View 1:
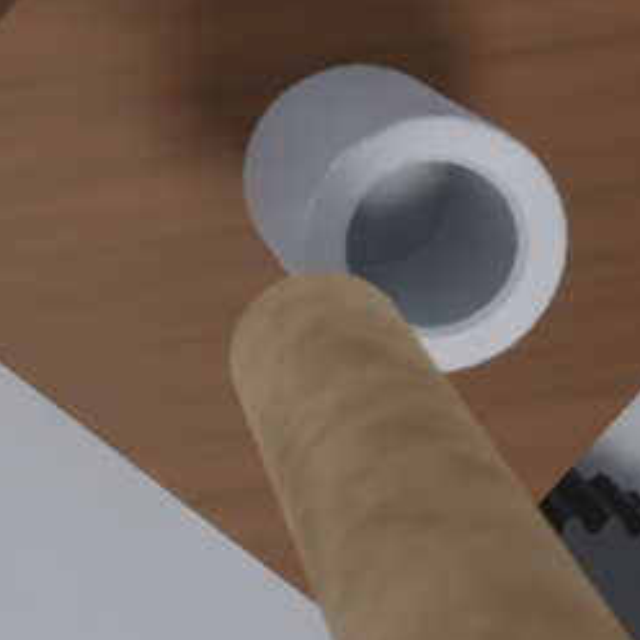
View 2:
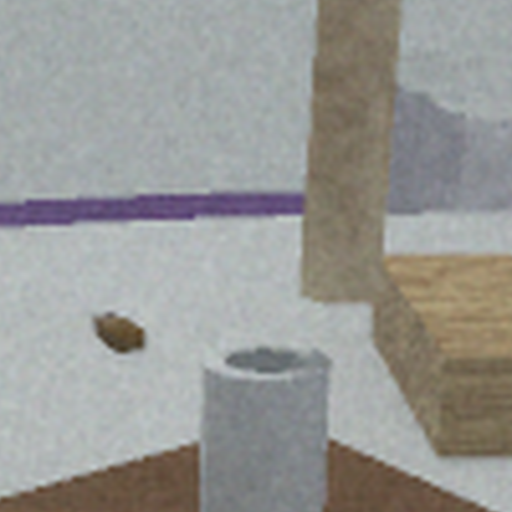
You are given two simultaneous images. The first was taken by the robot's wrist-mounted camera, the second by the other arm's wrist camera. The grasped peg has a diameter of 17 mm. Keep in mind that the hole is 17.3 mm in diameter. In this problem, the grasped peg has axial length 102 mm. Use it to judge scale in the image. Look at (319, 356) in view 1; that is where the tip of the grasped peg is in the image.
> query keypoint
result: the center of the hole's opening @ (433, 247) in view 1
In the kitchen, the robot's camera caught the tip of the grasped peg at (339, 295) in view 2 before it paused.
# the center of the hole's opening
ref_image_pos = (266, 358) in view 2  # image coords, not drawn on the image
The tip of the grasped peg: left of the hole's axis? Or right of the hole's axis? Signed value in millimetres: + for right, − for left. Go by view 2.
15
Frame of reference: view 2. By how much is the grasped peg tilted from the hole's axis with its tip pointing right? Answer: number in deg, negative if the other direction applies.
-1
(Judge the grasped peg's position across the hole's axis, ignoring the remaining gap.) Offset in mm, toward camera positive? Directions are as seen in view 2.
-5 mm
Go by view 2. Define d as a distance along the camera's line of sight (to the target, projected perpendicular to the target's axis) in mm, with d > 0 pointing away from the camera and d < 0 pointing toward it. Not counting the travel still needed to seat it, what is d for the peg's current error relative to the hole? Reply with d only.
5
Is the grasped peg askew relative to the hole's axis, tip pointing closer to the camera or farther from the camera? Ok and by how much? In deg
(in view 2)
closer, 3°
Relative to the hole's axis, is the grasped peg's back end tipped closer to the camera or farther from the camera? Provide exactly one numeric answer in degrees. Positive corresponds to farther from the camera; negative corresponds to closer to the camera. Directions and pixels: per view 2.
3
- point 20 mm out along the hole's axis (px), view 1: (490, 299)
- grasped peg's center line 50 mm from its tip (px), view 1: (451, 604)
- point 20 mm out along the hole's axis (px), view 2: (269, 265)
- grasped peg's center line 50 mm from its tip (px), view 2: (356, 57)
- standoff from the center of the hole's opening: 13 mm
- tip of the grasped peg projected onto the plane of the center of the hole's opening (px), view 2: (336, 353)
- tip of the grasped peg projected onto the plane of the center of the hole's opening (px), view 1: (295, 319)
